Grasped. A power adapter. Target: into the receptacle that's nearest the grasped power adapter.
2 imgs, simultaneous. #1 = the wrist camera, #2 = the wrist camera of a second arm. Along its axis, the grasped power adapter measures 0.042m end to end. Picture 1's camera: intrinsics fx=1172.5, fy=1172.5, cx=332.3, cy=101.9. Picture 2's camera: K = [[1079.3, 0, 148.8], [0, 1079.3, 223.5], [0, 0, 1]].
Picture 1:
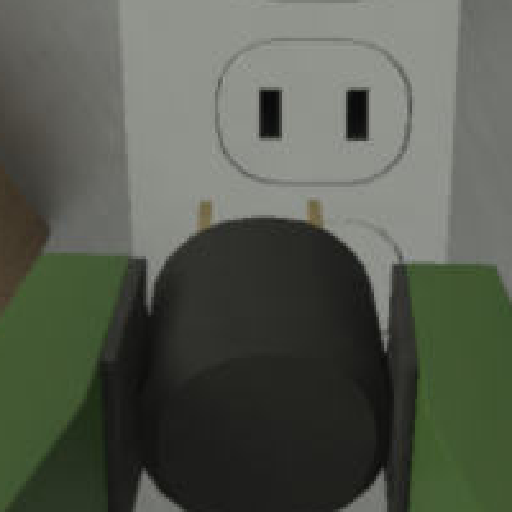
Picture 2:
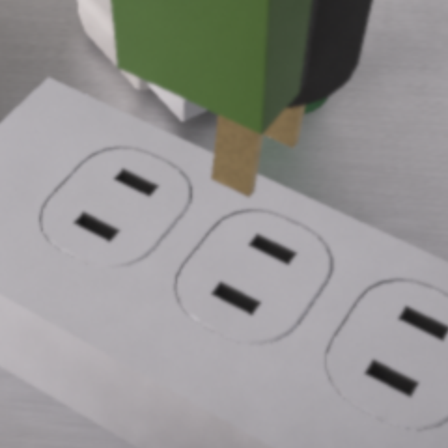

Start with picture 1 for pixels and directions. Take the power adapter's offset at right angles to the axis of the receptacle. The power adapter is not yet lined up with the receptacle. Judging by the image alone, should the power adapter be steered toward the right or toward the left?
Toward the right
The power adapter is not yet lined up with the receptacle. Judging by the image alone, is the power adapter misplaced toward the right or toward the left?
Toward the left
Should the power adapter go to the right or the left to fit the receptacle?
It should go to the right.
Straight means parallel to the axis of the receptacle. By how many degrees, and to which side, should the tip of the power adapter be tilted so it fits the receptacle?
4° to the right
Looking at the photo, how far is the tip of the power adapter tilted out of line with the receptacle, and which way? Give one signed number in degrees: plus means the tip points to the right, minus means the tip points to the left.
-4°
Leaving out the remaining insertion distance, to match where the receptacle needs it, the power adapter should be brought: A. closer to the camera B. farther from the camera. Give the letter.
A
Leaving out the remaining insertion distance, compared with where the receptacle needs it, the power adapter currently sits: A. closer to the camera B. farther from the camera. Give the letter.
B
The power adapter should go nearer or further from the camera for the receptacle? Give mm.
Nearer, 1.0 mm.
